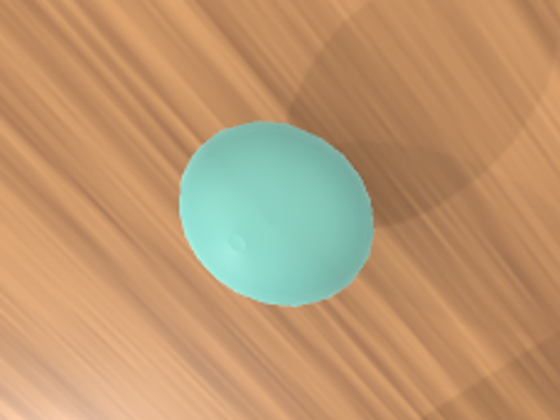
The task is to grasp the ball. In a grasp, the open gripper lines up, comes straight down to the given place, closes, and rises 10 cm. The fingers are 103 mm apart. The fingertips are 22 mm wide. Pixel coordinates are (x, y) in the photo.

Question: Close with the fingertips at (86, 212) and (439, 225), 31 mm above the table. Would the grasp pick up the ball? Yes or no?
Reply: Yes
